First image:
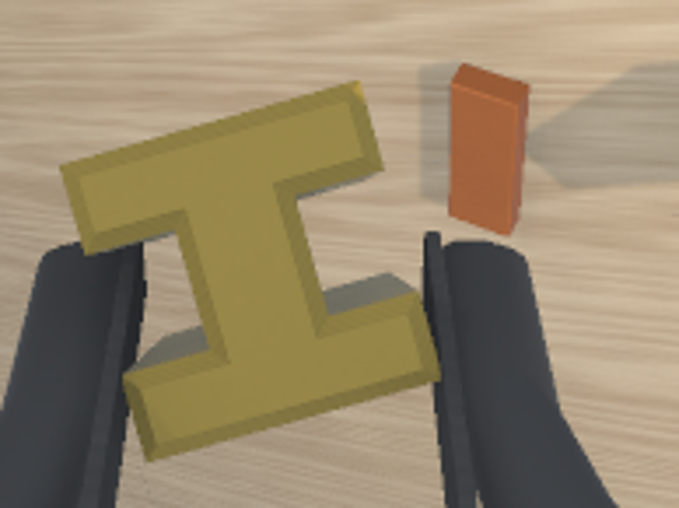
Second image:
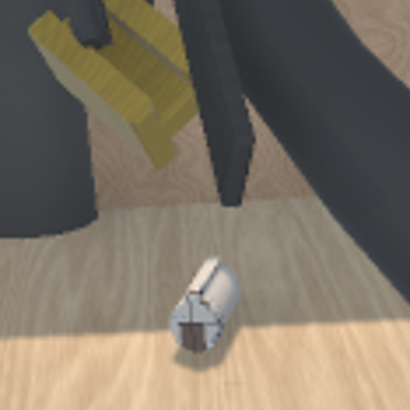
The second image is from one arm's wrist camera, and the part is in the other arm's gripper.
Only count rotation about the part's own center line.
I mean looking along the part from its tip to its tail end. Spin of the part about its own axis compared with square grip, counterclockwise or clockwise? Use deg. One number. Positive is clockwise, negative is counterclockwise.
16
